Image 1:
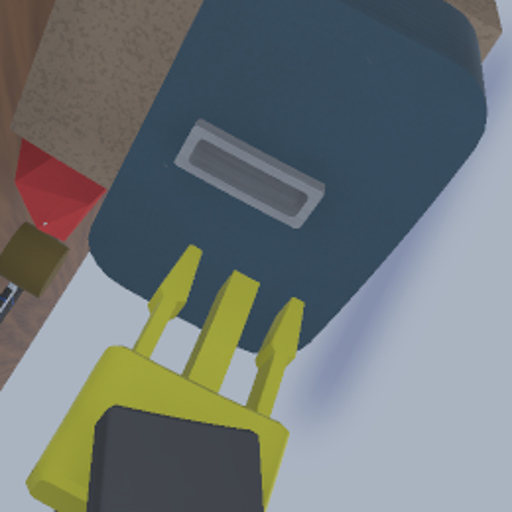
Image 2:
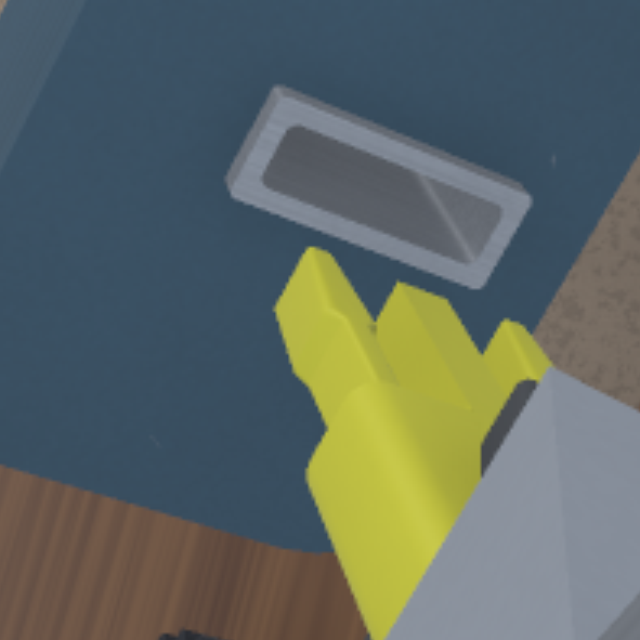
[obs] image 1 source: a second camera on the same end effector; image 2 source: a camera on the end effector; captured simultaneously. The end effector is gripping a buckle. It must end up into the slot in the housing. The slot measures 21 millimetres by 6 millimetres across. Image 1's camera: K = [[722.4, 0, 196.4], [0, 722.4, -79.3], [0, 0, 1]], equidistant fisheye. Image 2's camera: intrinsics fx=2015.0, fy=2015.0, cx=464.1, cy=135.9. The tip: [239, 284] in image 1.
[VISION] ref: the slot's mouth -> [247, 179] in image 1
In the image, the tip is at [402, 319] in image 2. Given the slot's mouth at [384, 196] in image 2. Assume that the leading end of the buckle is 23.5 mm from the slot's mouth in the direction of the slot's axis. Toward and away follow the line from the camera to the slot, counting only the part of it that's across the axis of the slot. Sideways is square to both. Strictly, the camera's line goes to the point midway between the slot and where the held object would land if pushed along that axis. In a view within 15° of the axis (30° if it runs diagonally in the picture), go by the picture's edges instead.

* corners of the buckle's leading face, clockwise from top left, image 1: [190, 243], [305, 302], [287, 322], [175, 265]
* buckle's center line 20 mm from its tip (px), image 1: [196, 390]
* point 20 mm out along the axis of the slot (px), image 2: [451, 313]
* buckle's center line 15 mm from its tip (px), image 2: [463, 427]
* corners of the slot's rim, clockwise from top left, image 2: [291, 121], [507, 208], [473, 267], [257, 184]
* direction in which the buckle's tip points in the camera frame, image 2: [-0.29, -0.39, 0.87]
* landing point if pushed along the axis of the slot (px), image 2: [329, 179]
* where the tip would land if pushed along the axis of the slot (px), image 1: [275, 191]
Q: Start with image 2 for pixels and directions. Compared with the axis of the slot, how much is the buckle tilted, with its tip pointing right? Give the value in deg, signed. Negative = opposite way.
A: -1
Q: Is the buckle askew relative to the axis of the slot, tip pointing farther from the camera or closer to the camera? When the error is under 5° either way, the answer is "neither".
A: neither
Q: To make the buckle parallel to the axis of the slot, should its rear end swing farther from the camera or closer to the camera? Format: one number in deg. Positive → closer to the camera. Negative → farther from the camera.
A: -1
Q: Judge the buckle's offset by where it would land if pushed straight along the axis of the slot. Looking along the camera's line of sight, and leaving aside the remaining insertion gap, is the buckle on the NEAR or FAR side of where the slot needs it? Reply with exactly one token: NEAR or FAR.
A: NEAR
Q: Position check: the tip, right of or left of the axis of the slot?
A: left
